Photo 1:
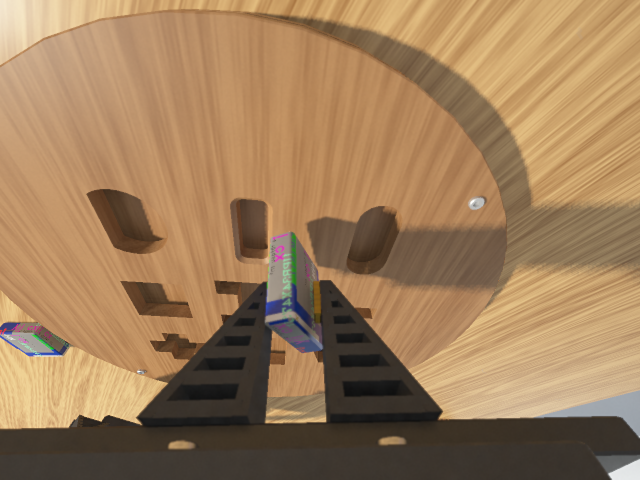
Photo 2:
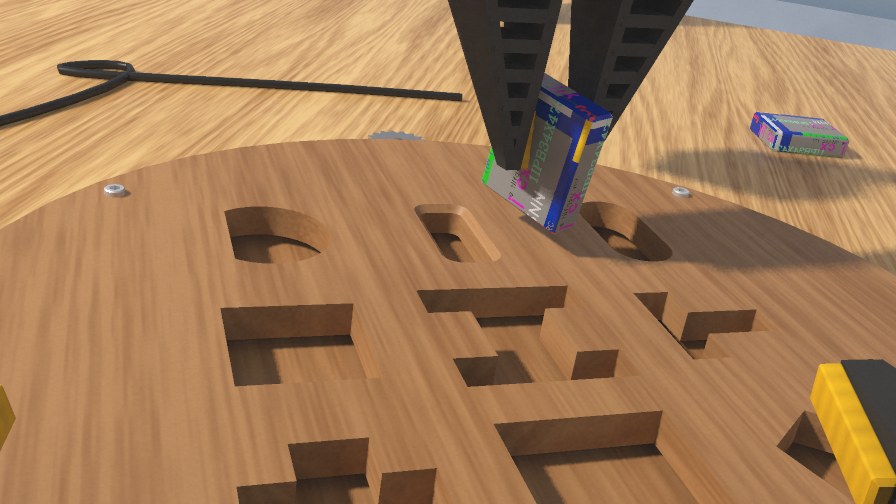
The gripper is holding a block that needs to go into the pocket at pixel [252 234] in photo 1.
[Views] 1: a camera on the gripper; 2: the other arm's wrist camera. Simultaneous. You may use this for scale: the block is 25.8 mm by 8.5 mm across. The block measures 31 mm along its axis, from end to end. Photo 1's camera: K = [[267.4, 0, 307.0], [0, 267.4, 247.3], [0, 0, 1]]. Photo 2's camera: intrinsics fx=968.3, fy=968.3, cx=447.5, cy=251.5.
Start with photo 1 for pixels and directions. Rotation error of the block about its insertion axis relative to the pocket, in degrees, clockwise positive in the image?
-27
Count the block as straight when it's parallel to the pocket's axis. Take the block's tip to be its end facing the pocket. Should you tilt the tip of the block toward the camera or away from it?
away
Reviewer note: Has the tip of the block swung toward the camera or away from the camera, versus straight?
The tip has swung 8° toward the camera.
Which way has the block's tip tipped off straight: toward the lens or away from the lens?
Toward the lens, by 8°.
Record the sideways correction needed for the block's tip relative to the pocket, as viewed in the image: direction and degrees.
Right, 4°
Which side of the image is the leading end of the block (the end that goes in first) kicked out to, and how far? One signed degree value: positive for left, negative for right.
4°
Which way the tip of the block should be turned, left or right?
It should be turned to the right.
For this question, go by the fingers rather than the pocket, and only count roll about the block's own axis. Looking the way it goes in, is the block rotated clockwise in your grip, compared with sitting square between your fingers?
No
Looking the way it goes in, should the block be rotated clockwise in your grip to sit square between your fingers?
Yes
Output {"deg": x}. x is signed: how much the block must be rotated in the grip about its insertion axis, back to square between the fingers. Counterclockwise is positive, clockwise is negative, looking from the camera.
{"deg": -20}
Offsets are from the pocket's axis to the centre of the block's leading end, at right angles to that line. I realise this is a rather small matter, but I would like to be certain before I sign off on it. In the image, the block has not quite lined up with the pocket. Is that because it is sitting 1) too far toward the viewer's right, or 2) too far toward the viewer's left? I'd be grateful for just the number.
1
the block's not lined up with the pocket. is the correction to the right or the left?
to the left
